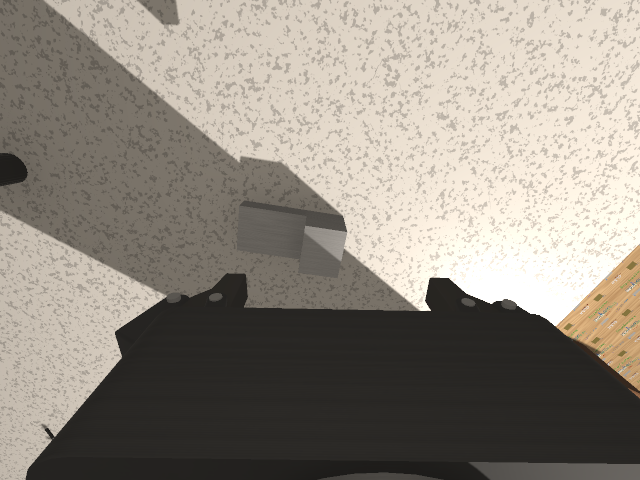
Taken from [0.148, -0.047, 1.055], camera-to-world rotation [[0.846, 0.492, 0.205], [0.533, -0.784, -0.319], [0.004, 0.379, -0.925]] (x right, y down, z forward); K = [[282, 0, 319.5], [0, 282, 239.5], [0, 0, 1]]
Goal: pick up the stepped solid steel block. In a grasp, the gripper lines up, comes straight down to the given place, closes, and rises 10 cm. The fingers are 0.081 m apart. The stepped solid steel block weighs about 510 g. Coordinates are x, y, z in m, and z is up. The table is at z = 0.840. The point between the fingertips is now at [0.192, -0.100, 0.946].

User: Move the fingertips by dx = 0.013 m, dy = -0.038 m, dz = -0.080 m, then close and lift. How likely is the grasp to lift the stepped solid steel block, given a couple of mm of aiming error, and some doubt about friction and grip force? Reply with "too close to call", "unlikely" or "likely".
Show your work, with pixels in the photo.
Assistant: Open fingertips: [265, 274] and [371, 276]
Their height above the table: 0.026 m
Way in: clear.
The fingers overlap it by 0.011 m from their tips.
They meet a corner or a slope.
That's too steep for friction to hold.
Answer: unlikely
